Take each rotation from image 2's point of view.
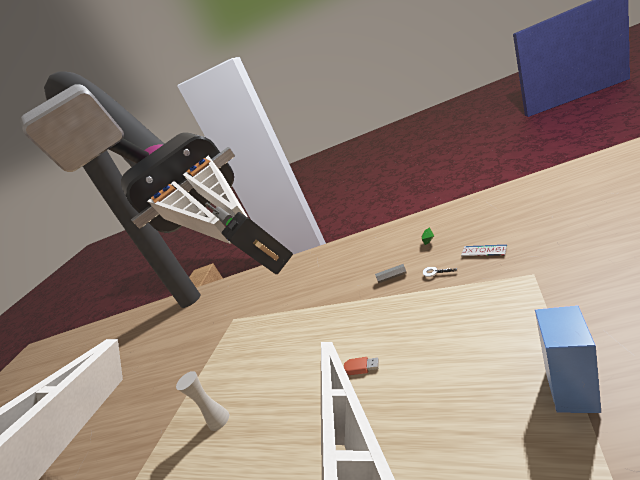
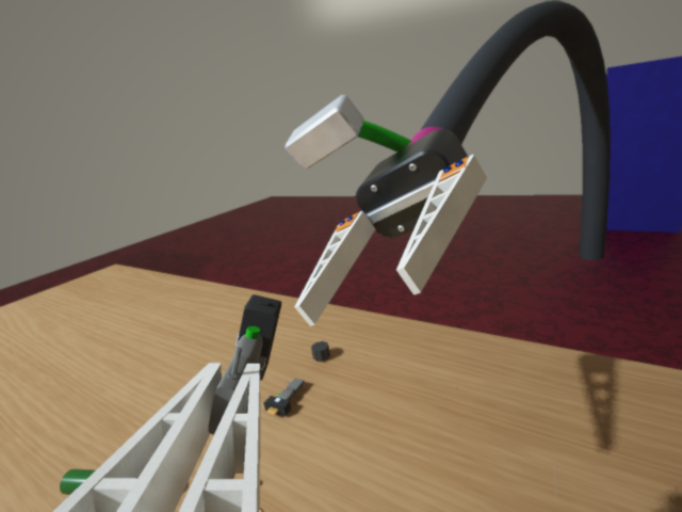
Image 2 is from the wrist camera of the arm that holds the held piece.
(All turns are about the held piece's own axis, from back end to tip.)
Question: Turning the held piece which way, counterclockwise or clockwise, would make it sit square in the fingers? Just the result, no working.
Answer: Counterclockwise
